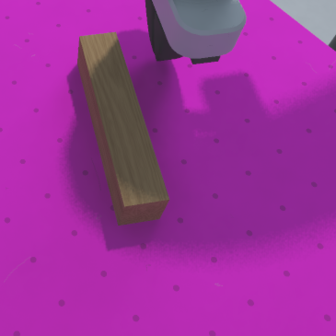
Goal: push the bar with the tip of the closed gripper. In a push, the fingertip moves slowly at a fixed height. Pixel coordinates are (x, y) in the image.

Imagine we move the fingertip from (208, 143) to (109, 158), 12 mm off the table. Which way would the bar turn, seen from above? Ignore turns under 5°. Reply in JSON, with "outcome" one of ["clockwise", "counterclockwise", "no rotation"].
{"outcome": "clockwise"}
